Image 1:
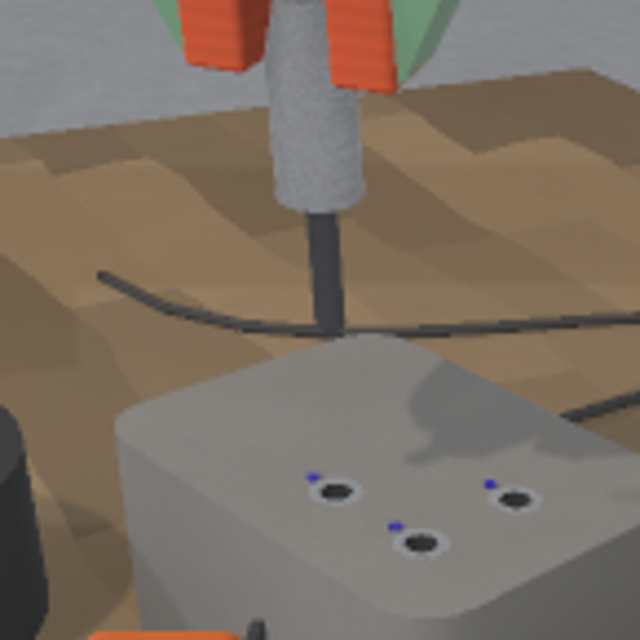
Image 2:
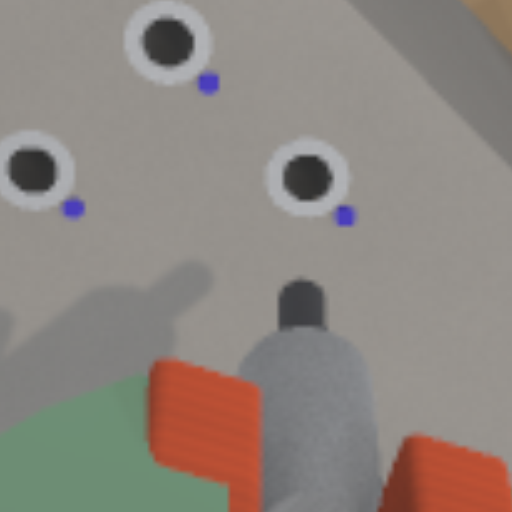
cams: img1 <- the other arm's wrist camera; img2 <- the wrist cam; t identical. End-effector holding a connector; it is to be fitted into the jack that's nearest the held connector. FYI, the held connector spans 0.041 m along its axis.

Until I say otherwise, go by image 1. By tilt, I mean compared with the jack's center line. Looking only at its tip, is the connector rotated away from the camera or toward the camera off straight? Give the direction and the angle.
Away from the camera, 4.0°
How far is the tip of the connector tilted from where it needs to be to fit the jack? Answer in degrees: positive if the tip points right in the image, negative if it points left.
+2.3°
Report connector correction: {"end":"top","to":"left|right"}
{"end":"top","to":"right"}
